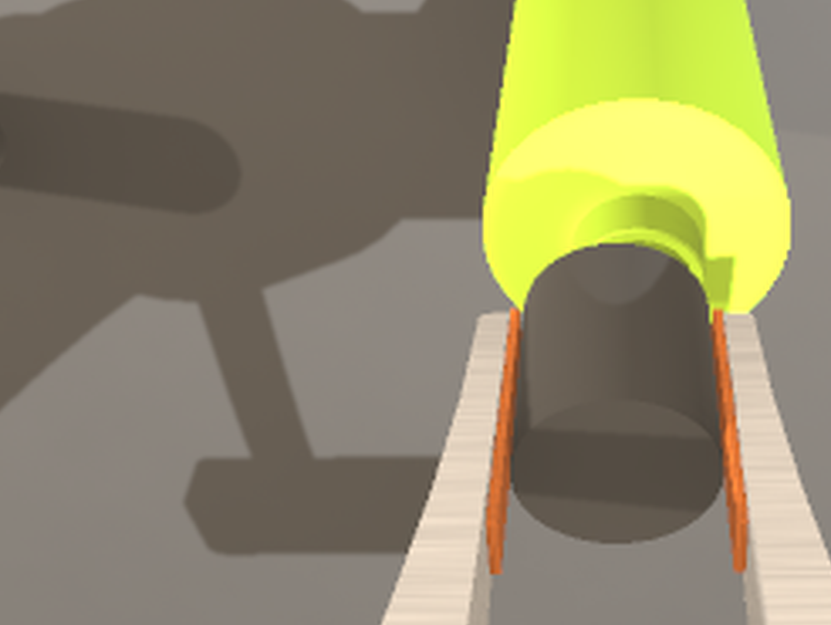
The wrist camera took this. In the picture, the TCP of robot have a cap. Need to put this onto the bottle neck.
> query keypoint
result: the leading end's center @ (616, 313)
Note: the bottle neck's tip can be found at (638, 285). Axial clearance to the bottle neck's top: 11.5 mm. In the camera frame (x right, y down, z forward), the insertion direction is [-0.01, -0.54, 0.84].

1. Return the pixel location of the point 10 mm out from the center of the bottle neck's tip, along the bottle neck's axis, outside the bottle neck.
(639, 329)
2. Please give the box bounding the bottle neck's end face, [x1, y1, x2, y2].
[572, 232, 703, 336]
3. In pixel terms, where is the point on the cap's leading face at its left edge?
(524, 314)
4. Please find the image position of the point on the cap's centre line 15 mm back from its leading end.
(616, 391)
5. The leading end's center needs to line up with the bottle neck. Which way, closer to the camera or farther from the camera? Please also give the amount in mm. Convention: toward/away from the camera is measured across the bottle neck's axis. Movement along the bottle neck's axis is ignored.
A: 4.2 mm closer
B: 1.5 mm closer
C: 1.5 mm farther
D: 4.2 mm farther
D
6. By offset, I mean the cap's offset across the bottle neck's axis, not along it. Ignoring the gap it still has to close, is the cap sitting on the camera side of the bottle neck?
Yes
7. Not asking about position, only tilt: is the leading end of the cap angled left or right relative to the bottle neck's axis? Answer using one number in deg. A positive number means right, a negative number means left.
0
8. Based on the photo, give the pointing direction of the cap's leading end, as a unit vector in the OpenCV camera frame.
[-0.01, -0.58, 0.81]
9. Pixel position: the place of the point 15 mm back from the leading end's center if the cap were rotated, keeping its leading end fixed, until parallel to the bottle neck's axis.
(616, 387)
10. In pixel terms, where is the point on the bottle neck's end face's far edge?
(638, 336)
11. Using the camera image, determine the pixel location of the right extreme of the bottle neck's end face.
(703, 284)
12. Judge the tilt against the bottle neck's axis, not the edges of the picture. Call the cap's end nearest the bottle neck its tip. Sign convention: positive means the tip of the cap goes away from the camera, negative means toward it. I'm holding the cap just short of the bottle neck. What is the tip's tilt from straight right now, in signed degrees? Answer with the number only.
-3
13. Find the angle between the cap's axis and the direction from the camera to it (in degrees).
42
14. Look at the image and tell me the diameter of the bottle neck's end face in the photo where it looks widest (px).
131
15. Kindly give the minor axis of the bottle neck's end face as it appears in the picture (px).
103
